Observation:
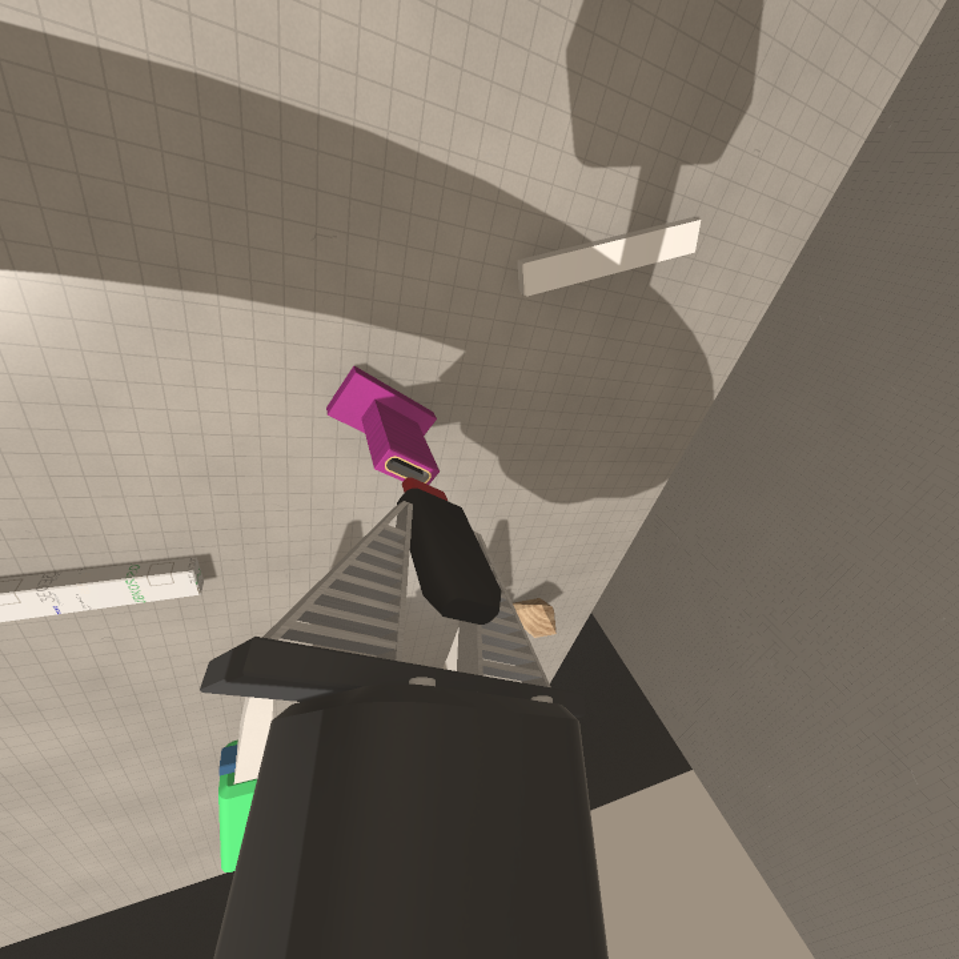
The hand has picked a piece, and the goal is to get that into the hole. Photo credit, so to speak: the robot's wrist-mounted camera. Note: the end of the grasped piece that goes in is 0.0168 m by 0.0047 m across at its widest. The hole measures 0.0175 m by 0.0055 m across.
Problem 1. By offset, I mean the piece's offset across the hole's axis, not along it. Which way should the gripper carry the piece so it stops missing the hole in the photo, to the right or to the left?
It should carry it to the left.
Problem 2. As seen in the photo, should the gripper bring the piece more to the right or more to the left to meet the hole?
It should bring it more to the left.
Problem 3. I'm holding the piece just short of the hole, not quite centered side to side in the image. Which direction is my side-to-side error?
Rightward.
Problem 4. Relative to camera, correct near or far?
Far
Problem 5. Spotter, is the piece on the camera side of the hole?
Yes
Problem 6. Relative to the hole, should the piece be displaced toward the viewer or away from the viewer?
Away from the viewer
